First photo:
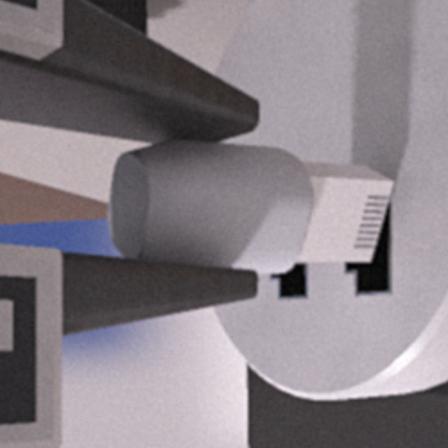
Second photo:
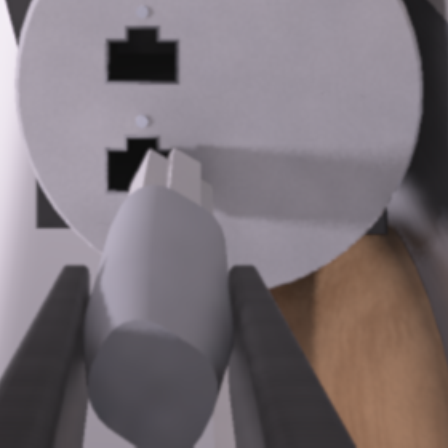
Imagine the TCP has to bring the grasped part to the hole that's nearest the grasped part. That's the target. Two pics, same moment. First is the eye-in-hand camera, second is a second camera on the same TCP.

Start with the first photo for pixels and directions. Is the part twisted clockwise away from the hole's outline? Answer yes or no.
Yes
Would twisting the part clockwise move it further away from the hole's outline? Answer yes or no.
Yes
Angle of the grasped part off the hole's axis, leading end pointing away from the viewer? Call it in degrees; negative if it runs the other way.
-3
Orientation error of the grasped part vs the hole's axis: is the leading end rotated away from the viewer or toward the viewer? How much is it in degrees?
3° toward
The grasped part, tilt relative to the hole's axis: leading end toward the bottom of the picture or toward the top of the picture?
Up
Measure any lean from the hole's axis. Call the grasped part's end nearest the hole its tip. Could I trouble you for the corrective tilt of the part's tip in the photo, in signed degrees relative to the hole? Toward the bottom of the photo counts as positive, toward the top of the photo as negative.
+3°
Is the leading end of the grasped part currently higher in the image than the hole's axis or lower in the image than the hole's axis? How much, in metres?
0.005 m higher
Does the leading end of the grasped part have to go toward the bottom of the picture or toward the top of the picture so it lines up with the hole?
Down
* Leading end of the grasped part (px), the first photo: (368, 213)
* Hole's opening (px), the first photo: (372, 250)
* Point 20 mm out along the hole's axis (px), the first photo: (260, 243)
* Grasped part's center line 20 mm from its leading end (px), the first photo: (248, 209)
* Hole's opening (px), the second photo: (142, 171)
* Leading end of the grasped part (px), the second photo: (171, 184)
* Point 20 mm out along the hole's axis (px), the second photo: (132, 256)
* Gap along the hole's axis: 0.002 m
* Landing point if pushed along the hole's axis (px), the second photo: (171, 178)
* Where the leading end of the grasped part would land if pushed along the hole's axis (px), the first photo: (377, 214)
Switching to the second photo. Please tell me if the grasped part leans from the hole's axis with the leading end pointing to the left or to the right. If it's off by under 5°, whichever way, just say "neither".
neither
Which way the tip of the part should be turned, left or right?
It should be turned to the left.
